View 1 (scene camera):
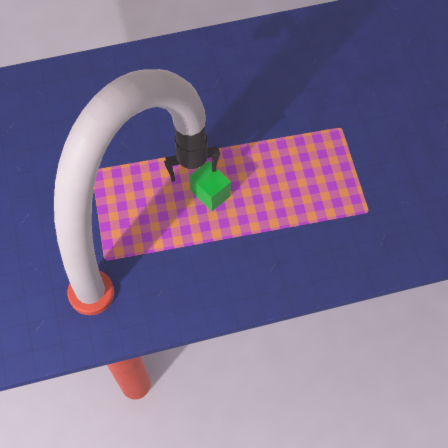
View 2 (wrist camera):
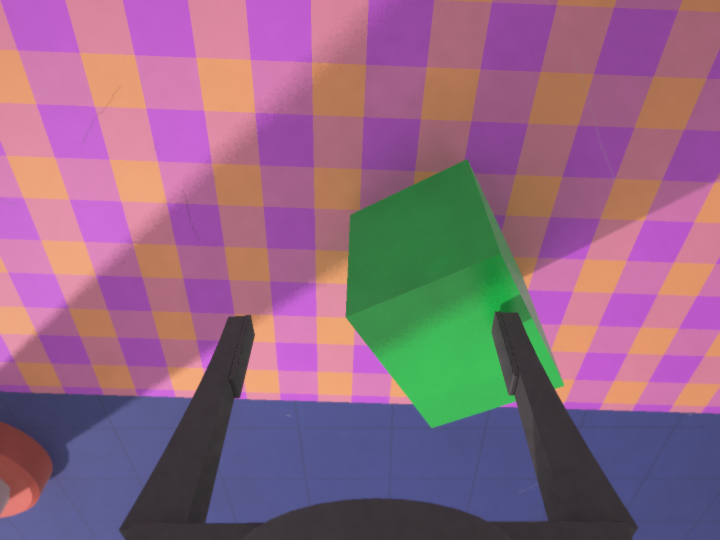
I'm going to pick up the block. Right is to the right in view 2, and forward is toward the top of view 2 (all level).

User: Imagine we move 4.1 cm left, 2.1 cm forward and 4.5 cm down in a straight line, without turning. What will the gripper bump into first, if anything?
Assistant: The block
